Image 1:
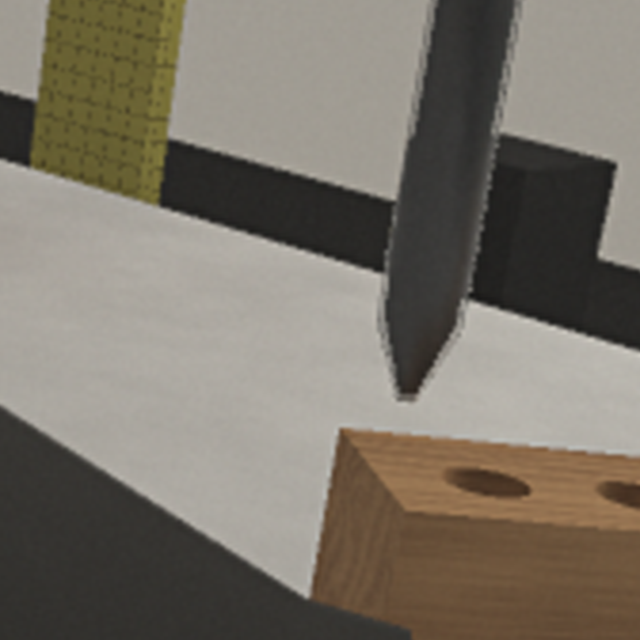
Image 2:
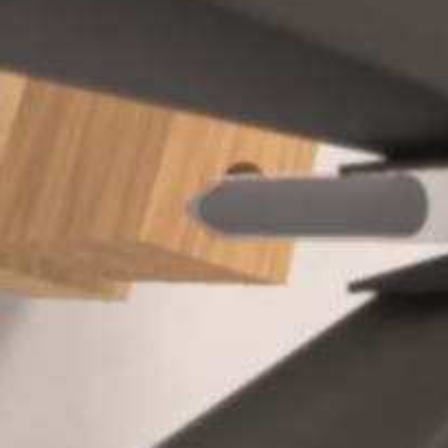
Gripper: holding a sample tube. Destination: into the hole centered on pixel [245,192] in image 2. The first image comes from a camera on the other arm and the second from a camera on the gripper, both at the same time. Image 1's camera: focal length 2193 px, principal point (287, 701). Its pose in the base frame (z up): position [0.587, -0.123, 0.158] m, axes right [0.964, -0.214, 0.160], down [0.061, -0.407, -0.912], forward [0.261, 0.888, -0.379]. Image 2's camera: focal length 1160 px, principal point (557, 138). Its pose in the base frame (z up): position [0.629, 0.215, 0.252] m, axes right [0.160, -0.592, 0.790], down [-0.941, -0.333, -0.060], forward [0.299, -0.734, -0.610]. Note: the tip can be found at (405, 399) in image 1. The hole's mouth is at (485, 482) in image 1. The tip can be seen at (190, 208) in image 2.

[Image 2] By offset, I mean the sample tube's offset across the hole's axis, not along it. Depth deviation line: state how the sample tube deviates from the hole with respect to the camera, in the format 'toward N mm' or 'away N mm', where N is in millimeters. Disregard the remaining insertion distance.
toward 14.3 mm
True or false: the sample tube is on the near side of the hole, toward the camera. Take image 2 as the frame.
True
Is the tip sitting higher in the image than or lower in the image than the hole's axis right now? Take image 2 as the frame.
Lower
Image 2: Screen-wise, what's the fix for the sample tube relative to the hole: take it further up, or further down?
Take it further up on the screen.
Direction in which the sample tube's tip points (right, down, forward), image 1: [-0.15, 0.91, 0.39]
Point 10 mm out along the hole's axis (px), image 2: (283, 190)
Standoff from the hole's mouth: 5.2 mm
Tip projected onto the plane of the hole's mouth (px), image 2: (171, 209)
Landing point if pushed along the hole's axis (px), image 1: (397, 442)
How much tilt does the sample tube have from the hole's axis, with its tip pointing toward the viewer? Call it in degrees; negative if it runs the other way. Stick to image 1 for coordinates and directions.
-1
